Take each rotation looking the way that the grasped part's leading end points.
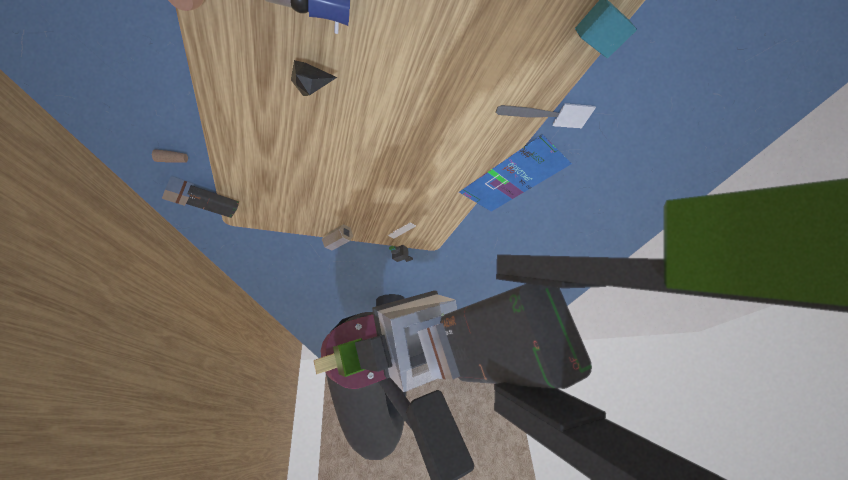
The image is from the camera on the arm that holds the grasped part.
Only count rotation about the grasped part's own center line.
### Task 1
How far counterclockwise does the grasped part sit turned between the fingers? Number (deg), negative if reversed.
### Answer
14
